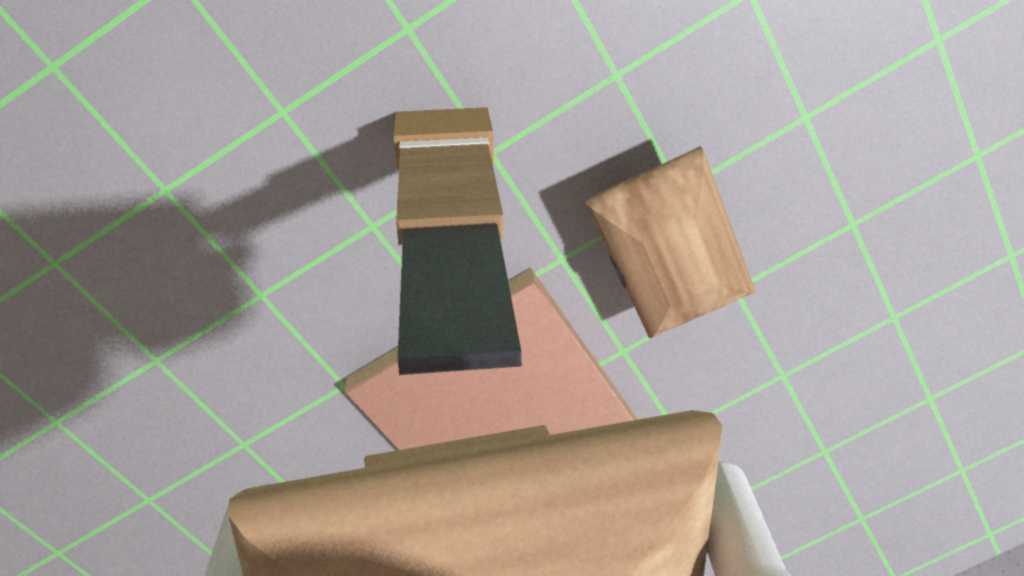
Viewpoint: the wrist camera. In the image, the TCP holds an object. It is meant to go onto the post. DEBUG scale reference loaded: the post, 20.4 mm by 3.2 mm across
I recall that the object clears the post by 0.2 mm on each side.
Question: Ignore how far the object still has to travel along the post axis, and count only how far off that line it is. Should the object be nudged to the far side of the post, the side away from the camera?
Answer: Yes
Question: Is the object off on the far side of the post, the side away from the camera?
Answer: No
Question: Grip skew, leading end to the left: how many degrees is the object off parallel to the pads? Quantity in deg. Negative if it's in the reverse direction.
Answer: 11
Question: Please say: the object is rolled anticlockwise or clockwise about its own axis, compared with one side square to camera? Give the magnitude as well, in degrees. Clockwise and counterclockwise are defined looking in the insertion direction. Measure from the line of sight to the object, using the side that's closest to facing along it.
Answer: Clockwise, 10°
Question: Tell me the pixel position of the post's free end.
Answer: [460, 365]
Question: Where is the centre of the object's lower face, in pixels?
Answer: [458, 460]
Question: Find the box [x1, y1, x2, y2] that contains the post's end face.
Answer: [402, 357, 517, 373]
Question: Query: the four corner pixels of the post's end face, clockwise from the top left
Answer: [402, 365], [517, 357], [517, 365], [403, 373]
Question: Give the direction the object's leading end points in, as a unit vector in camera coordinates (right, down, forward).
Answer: [-0.24, -0.46, 0.85]
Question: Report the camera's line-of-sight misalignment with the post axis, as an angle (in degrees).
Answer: 34°
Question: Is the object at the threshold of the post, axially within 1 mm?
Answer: No
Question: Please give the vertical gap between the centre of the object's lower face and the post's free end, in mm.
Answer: 26.7 mm
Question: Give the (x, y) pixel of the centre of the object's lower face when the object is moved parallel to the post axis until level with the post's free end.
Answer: [451, 351]
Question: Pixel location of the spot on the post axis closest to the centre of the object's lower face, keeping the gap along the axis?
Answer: [468, 475]
